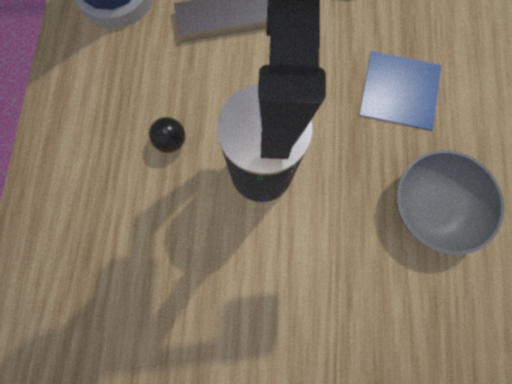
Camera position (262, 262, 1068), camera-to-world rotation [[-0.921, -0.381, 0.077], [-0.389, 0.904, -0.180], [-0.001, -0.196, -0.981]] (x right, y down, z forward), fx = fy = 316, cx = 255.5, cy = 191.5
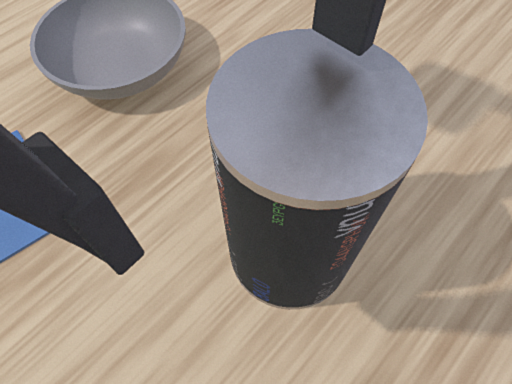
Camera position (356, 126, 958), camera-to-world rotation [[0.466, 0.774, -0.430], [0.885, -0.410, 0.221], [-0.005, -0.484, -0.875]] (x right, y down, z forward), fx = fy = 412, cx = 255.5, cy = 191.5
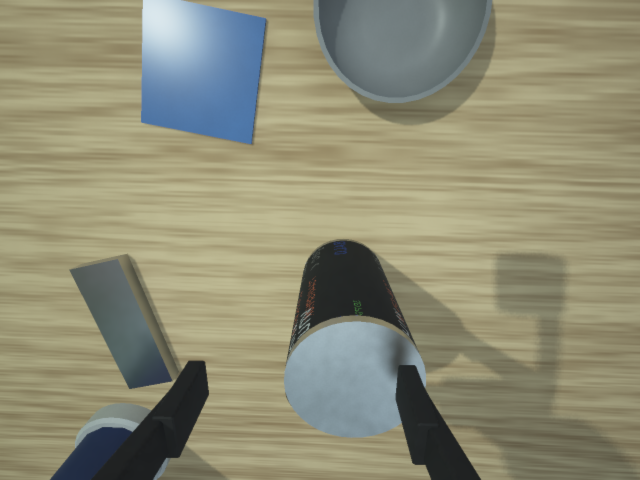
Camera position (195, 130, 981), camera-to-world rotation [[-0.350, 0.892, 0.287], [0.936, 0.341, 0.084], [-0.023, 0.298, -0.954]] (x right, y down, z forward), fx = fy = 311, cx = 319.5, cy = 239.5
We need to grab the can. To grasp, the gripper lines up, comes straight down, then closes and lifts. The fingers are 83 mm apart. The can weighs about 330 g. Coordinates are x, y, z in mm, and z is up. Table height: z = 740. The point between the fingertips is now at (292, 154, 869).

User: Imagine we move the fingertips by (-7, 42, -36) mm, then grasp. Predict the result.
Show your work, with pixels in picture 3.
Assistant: Open fingertips: (306, 344) and (457, 347)
Their height above the table: 93 mm
Way in: a finger hits the can at (288, 396).
Answer: A finger hits the can on the way in.

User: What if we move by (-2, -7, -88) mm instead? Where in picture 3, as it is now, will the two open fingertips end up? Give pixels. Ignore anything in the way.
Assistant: (244, 282) and (362, 284)

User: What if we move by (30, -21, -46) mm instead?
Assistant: (189, 349) and (327, 352)

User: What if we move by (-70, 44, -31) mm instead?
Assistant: (354, 248) and (527, 251)

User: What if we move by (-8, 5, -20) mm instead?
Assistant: (235, 339) and (402, 343)

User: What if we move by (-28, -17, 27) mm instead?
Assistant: (148, 355) and (403, 361)

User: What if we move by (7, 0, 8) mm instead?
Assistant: (196, 403) and (393, 408)

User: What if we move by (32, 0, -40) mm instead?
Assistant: (218, 371) and (359, 374)

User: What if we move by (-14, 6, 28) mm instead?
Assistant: (203, 412) and (447, 418)
